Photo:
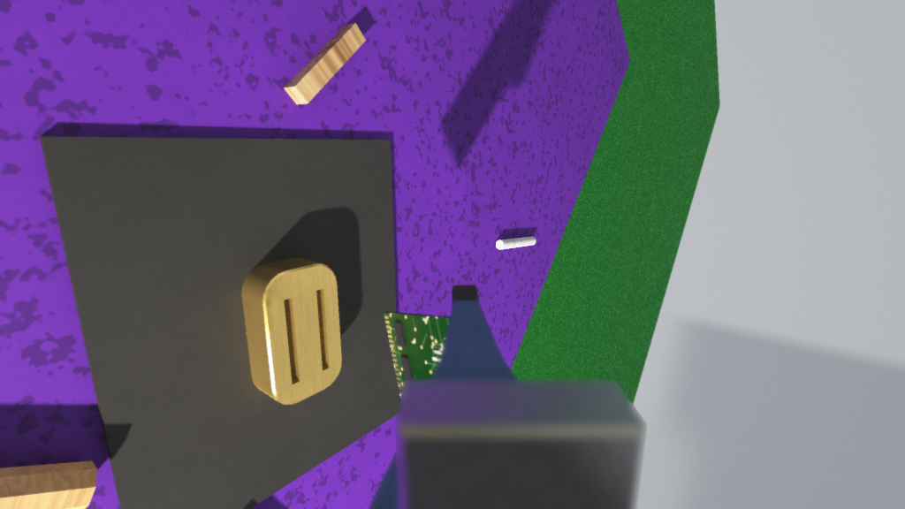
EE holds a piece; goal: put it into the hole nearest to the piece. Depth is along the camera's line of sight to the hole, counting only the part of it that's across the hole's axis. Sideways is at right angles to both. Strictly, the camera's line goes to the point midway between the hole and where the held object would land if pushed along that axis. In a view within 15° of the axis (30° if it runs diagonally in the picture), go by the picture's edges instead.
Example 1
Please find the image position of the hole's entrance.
(323, 330)
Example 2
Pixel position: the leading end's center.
(393, 357)
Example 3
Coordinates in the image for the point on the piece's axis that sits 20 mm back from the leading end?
(417, 363)
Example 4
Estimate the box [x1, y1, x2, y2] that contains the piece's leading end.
[383, 311, 404, 402]
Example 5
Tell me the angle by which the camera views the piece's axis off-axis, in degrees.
28
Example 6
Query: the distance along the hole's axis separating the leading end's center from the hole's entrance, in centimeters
4.6
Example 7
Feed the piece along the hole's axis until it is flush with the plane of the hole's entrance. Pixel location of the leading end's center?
(326, 329)
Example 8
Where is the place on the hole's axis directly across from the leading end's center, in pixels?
(390, 358)
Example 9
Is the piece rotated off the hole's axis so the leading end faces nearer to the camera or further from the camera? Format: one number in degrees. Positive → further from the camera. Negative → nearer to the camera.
22
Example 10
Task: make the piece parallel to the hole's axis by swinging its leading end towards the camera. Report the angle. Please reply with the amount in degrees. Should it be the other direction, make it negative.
22
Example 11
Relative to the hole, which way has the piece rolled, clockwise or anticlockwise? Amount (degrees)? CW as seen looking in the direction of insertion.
0°
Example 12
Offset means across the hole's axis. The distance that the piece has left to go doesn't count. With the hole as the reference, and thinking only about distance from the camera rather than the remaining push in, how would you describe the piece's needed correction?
Closer to the camera
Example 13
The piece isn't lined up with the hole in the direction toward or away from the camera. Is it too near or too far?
Too far
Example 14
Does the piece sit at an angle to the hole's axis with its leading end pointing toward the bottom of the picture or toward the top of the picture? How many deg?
3° down
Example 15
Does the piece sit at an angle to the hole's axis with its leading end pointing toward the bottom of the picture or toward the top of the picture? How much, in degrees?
3° down
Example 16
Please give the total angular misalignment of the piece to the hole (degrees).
22
